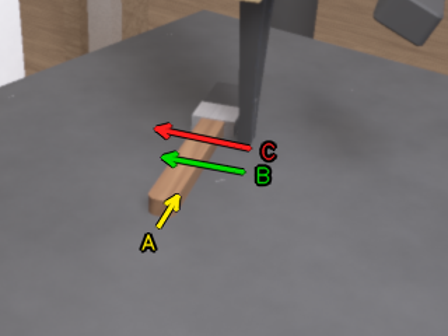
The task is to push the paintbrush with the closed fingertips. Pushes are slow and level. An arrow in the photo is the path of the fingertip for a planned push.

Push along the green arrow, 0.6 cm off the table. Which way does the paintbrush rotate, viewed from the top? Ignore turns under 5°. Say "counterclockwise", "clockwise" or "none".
clockwise
